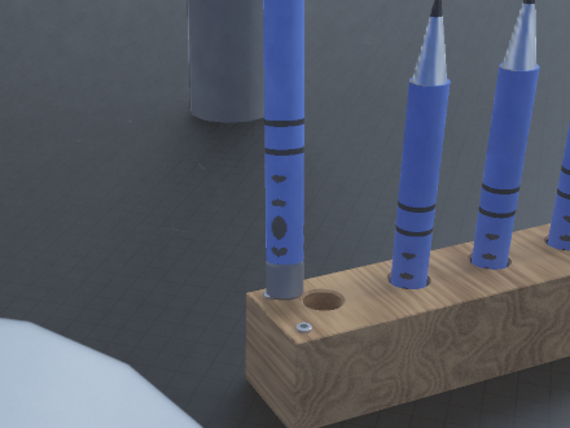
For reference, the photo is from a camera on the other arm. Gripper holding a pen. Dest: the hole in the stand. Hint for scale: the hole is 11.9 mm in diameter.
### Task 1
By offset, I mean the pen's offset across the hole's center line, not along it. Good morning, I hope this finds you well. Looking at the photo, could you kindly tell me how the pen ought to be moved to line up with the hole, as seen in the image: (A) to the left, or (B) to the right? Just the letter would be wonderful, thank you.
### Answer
B
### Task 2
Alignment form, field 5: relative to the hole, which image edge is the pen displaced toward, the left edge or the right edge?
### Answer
Left edge
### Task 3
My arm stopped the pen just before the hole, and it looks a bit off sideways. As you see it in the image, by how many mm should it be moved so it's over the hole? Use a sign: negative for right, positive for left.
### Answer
-11.2 mm
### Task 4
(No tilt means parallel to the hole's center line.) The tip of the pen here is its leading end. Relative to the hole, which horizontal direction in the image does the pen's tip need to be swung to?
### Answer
Left
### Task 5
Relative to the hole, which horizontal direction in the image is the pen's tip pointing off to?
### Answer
Right
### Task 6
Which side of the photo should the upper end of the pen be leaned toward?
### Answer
The right.
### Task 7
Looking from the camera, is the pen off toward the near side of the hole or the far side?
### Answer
Near side
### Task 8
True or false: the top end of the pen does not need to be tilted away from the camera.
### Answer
True
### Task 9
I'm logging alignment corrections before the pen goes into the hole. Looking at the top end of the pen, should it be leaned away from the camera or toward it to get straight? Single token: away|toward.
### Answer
toward
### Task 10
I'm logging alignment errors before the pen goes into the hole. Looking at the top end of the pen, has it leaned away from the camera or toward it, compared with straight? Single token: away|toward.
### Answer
away
